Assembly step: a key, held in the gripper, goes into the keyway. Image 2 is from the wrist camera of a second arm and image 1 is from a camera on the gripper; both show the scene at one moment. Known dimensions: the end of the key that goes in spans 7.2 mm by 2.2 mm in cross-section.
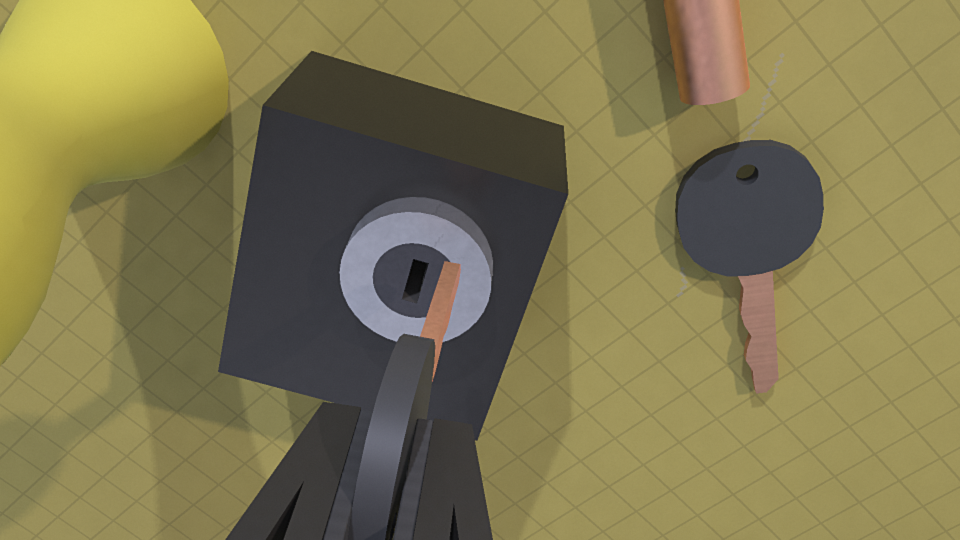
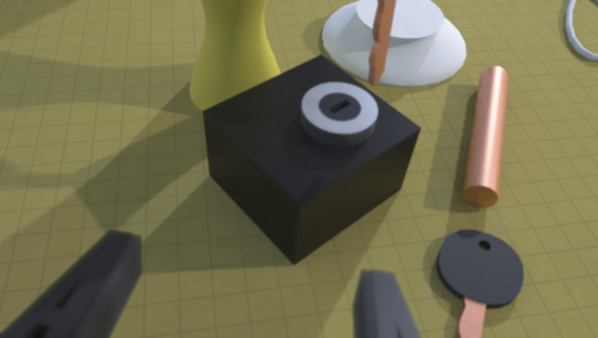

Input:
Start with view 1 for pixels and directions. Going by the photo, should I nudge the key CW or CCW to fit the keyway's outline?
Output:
Nudge it 8.0° CW.

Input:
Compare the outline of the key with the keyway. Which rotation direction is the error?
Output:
Counterclockwise

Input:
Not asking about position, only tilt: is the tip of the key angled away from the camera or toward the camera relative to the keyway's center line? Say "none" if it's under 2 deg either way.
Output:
none

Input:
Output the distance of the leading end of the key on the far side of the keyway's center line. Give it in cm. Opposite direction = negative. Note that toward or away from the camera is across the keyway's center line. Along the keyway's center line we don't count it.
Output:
-0.74

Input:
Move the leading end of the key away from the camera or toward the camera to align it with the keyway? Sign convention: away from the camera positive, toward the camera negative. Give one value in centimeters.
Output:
0.74

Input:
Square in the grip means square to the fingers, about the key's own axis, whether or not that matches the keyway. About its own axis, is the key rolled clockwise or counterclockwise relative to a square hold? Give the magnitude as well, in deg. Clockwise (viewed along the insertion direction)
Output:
0.0 deg

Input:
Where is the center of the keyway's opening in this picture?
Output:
(415, 281)

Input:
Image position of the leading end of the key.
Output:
(452, 275)

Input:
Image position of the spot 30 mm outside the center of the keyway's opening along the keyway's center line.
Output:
(384, 399)

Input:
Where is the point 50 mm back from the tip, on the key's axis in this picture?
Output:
(374, 531)

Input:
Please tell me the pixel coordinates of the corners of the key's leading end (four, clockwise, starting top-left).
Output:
(445, 267), (460, 269), (458, 283), (443, 280)

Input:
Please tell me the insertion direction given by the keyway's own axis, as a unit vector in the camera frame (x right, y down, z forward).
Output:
[0.06, -0.48, 0.87]

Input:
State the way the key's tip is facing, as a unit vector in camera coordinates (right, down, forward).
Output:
[0.12, -0.47, 0.88]

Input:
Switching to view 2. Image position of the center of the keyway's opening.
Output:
(339, 106)

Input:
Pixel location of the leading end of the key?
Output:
(372, 83)

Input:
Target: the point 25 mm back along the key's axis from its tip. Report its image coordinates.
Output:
(385, 5)

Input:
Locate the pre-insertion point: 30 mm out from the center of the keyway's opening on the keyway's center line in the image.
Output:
(353, 21)

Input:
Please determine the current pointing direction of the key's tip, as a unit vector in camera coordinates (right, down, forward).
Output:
[-0.02, 0.69, 0.72]

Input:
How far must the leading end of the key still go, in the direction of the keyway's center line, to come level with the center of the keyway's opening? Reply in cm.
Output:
0.86 cm

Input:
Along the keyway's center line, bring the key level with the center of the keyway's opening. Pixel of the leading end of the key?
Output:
(368, 104)

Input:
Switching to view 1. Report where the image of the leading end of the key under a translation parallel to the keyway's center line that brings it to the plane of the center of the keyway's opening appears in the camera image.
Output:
(457, 247)
